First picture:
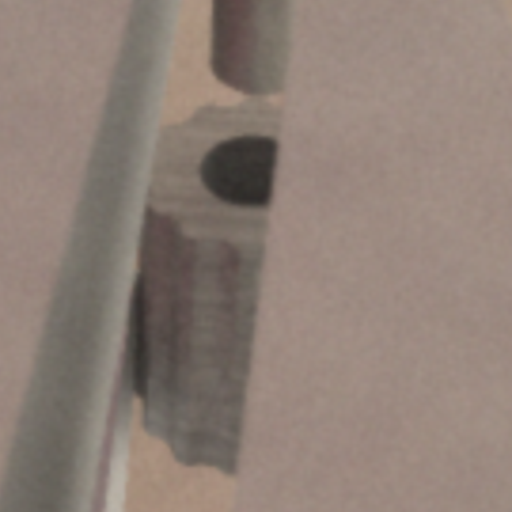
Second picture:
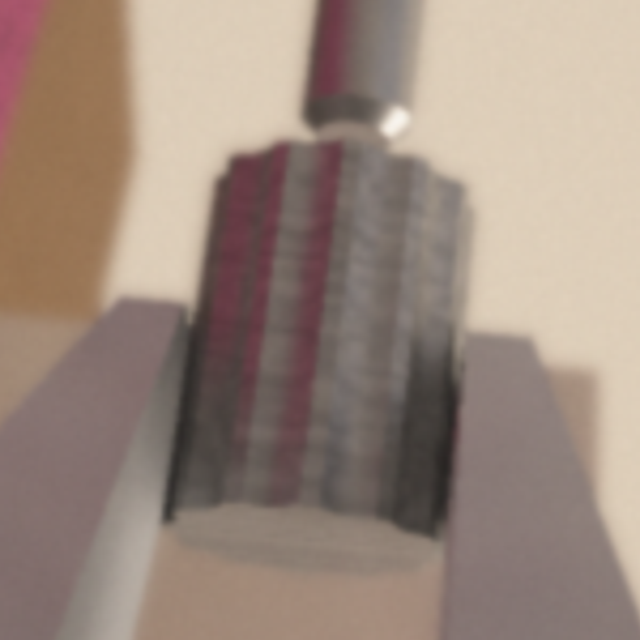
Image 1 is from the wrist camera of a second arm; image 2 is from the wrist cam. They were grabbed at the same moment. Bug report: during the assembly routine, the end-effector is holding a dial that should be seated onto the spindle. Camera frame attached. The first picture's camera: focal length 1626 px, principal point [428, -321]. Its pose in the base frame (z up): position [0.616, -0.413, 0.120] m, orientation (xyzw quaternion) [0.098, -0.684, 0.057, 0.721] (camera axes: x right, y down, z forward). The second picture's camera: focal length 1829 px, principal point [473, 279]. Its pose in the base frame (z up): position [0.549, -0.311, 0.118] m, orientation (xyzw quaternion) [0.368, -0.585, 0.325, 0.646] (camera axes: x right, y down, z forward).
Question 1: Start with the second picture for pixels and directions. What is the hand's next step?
Shift the dial 3.3 mm away from the camera. Then slide it straight on.
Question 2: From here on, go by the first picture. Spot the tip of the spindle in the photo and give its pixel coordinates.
[259, 76]
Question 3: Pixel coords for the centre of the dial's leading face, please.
[252, 170]
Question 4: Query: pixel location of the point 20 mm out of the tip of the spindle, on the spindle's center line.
[246, 292]
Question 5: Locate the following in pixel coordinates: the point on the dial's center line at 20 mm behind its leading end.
[239, 381]
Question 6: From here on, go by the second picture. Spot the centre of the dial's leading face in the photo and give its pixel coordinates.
[345, 197]
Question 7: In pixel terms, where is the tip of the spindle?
[353, 139]
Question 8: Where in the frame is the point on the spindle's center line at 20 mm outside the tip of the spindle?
[315, 452]
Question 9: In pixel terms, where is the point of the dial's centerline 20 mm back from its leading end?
[304, 530]
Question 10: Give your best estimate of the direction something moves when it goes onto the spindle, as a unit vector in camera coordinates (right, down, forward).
[0.08, -0.92, 0.38]
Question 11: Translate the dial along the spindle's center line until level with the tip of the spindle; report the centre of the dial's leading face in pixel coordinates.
[355, 114]
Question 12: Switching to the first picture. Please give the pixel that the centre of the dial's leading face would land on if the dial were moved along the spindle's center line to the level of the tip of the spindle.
[256, 107]
